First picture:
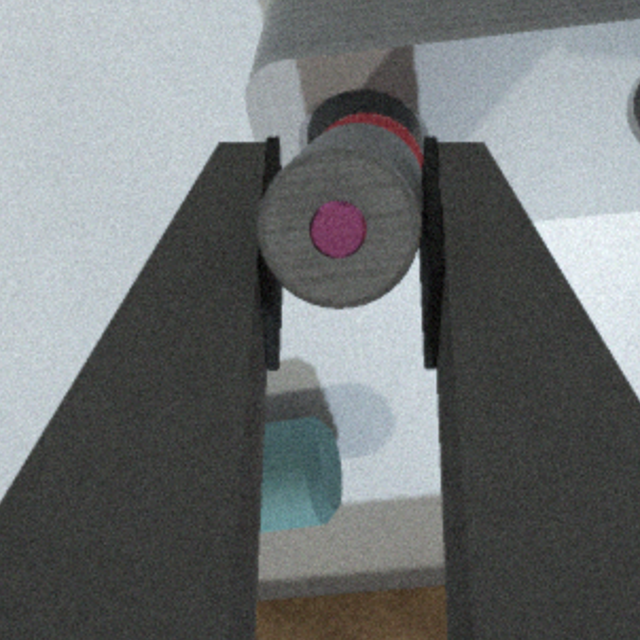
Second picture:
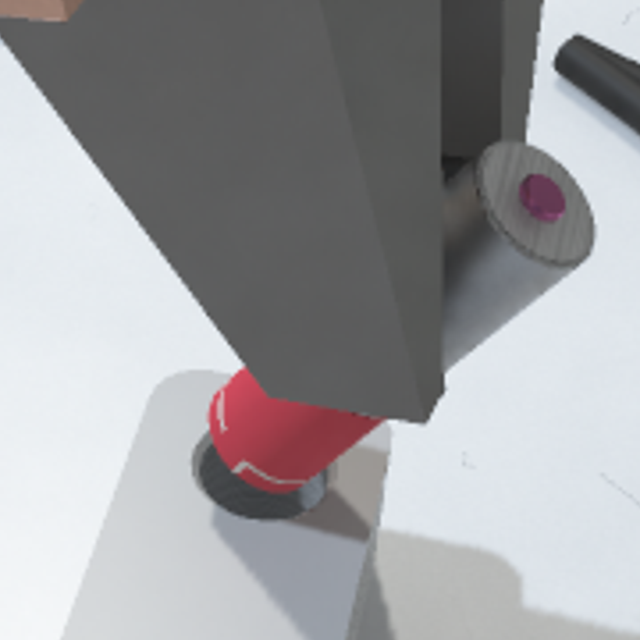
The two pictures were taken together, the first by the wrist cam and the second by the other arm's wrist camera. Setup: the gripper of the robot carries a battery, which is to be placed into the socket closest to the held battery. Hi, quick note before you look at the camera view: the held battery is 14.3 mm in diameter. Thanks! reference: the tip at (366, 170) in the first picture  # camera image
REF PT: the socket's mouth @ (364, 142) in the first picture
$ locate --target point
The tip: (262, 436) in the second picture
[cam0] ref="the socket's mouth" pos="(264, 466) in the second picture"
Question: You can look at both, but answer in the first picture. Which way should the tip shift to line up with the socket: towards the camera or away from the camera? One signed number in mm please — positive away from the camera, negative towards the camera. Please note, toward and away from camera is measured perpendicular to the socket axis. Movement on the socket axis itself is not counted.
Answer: 0
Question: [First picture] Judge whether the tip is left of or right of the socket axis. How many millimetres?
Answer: 1 mm right
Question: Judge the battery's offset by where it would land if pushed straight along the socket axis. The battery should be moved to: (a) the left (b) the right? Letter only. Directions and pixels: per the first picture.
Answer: a
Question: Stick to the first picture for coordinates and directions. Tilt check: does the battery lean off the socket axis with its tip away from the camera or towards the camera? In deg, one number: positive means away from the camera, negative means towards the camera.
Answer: 31
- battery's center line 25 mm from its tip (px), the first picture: (355, 194)
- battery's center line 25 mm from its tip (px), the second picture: (388, 328)
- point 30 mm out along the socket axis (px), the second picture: (282, 266)
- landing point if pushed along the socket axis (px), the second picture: (259, 469)
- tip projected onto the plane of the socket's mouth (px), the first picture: (369, 145)
